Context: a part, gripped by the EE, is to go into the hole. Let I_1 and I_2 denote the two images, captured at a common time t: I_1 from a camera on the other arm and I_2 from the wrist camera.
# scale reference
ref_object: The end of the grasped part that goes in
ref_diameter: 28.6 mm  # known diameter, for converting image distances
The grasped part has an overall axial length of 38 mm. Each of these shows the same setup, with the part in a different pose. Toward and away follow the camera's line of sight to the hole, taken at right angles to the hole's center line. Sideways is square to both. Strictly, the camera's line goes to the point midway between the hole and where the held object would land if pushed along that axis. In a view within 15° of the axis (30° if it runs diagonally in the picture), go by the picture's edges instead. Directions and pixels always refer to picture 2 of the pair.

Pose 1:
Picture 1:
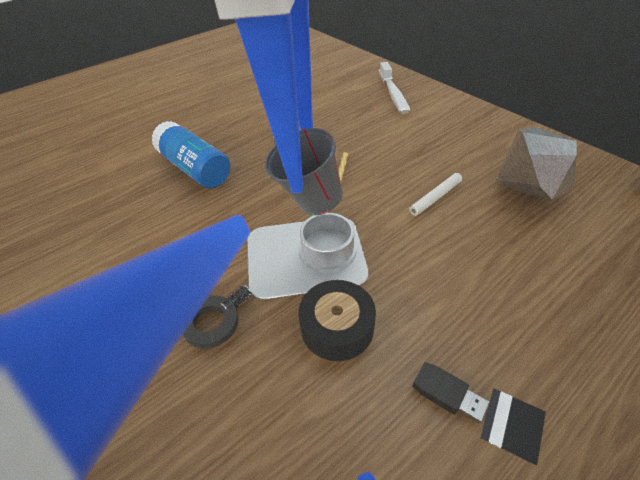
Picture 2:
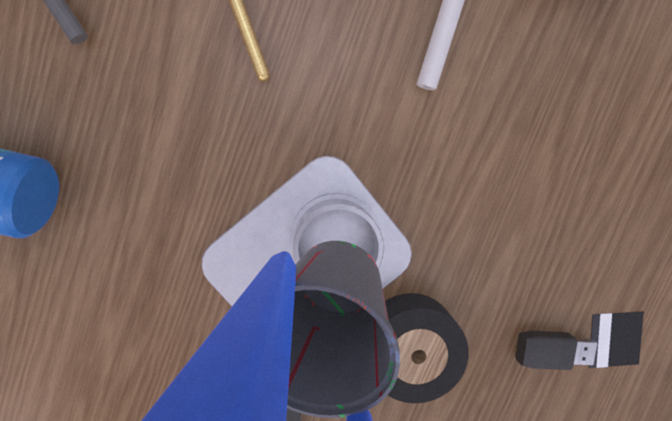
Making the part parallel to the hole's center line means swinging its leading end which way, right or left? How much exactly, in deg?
Left, 15.2°
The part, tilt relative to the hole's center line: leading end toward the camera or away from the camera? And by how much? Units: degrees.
Toward, 9.9°
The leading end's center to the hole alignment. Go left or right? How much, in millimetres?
Right, 3 mm
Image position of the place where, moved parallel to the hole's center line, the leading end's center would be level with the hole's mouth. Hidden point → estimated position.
(333, 254)
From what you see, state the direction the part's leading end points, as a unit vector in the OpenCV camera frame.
[0.15, -0.38, 0.91]

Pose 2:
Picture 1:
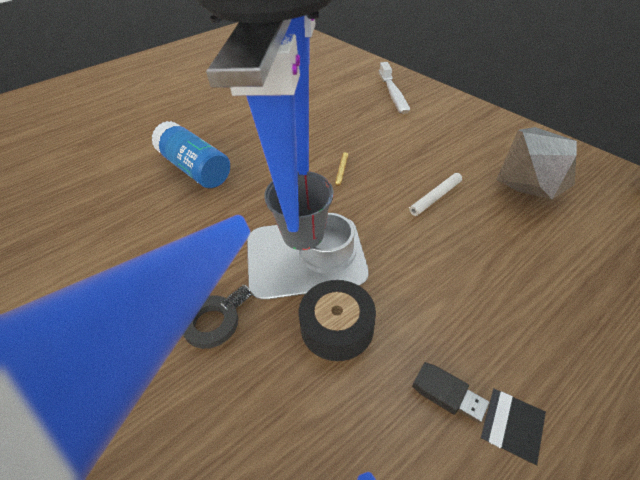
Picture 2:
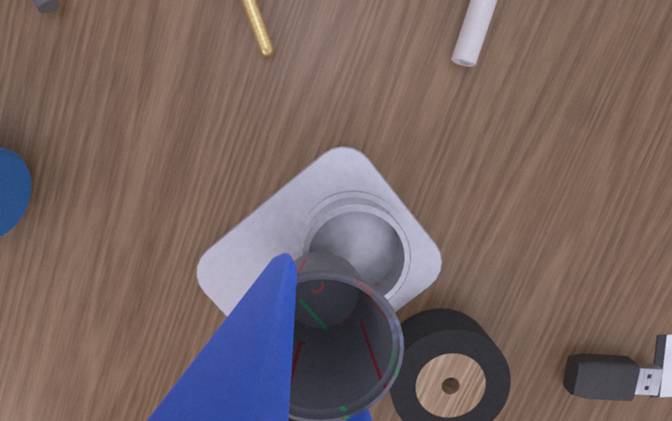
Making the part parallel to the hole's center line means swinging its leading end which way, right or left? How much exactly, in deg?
Right, 0.8°
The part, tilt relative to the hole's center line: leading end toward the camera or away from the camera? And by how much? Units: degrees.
Toward, 1.9°
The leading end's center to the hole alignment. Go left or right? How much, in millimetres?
Right, 13 mm
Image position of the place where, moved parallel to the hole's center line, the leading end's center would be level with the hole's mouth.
(320, 290)
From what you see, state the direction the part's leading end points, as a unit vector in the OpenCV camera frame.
[-0.04, -0.22, 0.98]

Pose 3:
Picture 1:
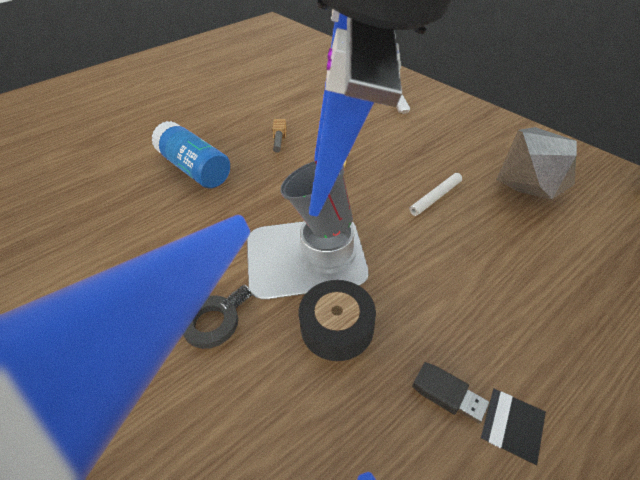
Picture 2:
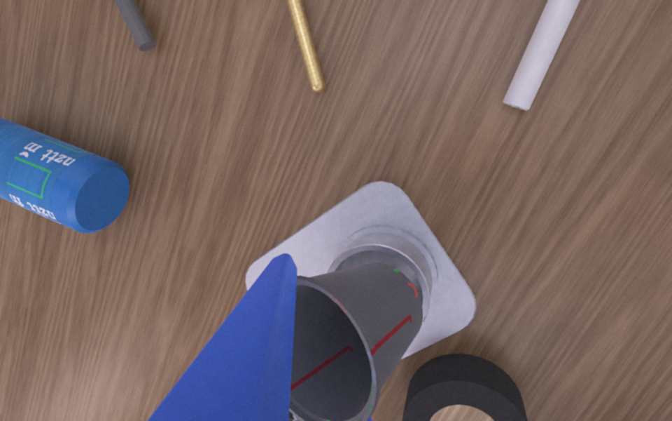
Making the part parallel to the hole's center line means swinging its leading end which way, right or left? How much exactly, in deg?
Left, 20.1°
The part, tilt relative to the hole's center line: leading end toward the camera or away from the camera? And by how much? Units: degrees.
Toward, 8.8°
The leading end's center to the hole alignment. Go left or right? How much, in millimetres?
Left, 4 mm
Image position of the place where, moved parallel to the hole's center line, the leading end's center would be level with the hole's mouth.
(387, 294)
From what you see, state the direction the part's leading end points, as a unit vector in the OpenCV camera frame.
[0.61, -0.18, 0.77]

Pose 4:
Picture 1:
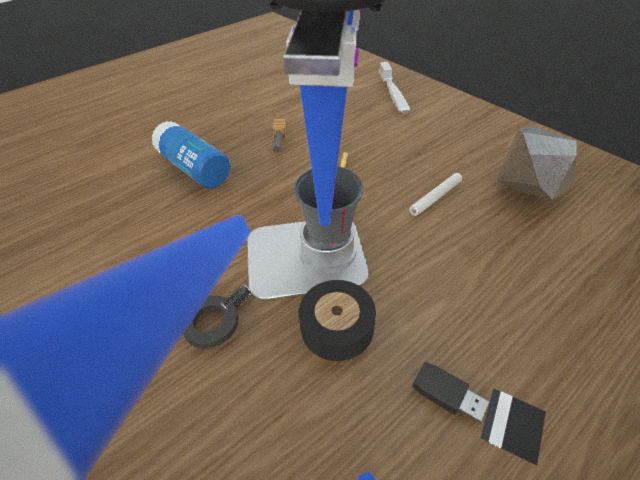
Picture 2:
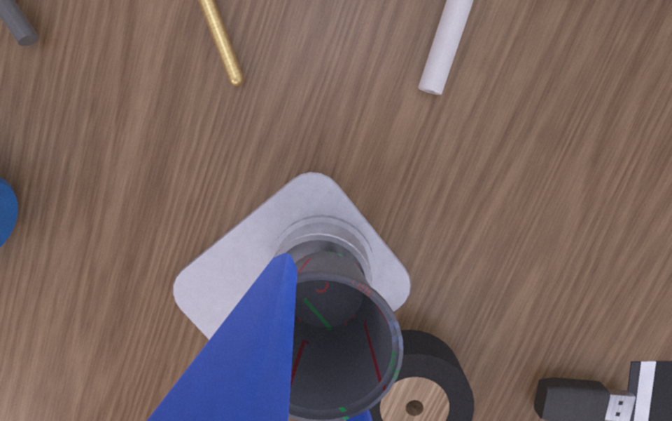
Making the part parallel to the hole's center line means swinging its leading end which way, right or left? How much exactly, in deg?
Right, 1.0°
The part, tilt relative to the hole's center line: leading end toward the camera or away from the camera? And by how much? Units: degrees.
Toward, 0.7°
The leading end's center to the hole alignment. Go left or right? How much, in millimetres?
Left, 2 mm
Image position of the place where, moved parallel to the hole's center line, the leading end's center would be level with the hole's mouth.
(325, 287)
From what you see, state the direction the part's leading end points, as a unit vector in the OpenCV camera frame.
[0.01, -0.22, 0.98]
